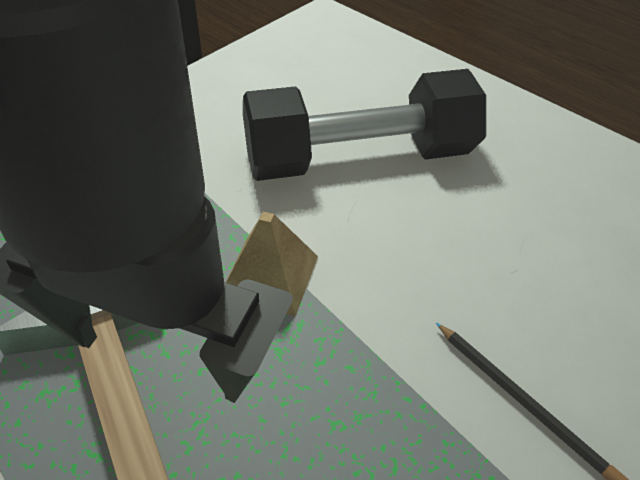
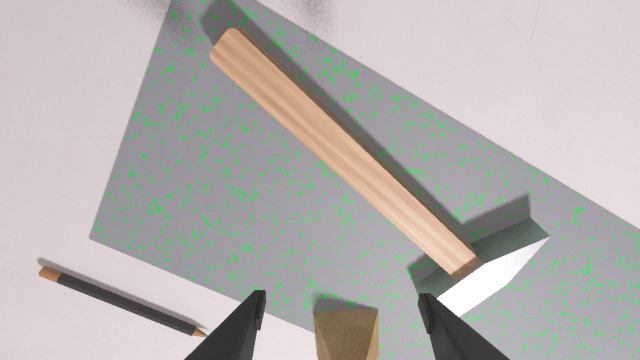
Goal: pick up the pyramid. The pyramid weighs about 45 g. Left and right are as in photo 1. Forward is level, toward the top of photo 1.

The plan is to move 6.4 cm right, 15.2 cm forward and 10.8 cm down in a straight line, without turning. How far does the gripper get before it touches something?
About 15.0 cm
